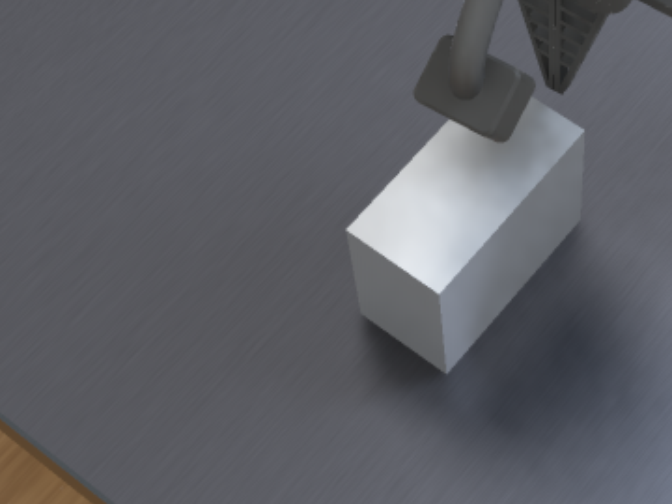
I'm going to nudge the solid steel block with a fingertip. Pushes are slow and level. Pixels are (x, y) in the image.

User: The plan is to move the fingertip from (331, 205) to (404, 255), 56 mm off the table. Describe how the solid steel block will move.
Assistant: It slides, and turns counterclockwise by about 25° (seen from above).
